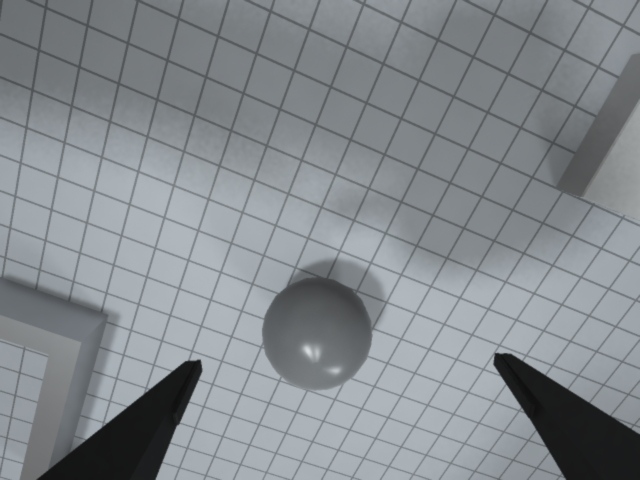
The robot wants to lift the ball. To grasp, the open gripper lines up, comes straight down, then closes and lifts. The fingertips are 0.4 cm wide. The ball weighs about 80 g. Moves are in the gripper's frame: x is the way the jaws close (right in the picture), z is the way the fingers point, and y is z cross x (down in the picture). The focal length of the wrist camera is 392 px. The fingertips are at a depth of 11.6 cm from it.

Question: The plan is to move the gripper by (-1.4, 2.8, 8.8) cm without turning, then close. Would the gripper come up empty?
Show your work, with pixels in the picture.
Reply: Open fingertips: (229, 305) and (391, 301)
Their height above the table: 4.4 cm
Way in: clear.
The fingers overlap it by 0.9 cm from their tips.
They meet a corner or a slope.
That's too steep for friction to hold.
Answer: Yes.

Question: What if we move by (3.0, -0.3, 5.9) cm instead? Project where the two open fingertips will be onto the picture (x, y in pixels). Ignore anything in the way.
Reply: (308, 270) and (507, 265)
